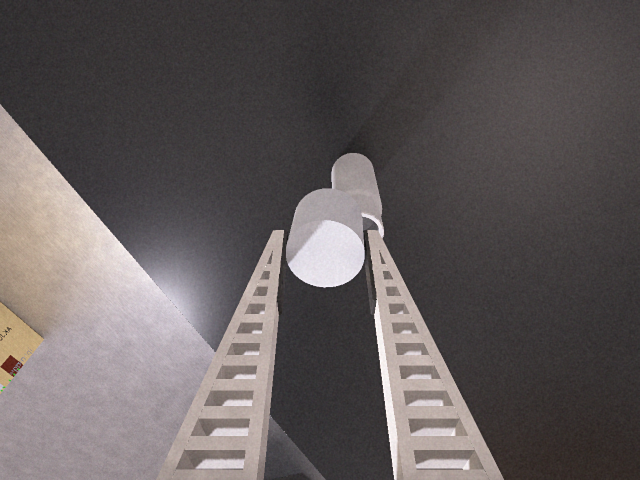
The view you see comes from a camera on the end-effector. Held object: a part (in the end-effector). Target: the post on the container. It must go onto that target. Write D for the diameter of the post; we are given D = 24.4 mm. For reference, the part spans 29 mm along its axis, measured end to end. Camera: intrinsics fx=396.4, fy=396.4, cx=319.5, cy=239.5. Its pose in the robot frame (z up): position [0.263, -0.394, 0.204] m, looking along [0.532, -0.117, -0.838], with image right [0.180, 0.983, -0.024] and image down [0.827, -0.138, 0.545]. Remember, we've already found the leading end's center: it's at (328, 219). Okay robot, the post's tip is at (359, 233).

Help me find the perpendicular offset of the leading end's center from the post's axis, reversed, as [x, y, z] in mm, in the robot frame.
[20.9, 12.2, 0.0]
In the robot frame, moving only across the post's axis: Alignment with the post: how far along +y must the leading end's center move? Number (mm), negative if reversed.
12.2
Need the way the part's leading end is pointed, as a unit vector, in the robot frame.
[0.06, 0.03, -1.00]
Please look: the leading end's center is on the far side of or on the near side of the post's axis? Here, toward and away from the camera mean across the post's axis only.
Near side
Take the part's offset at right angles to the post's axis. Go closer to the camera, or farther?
Farther.
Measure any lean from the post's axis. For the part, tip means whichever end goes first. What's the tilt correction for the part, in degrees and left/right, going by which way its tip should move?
2° left
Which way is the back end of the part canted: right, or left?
It's canted left.
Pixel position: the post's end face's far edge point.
(360, 253)
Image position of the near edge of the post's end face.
(358, 213)
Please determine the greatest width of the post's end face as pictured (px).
47
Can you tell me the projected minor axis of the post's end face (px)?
39
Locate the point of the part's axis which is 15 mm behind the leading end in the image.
(326, 236)
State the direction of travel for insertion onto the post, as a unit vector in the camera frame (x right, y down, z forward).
[0.02, -0.54, 0.84]
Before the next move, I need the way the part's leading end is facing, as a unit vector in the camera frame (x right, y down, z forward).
[0.06, -0.50, 0.86]
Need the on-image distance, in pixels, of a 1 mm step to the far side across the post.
1.7
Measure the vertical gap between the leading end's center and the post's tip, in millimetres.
17.8
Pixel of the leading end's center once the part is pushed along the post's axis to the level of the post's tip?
(328, 200)
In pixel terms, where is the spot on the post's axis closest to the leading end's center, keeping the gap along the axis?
(361, 254)
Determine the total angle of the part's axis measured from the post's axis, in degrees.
4
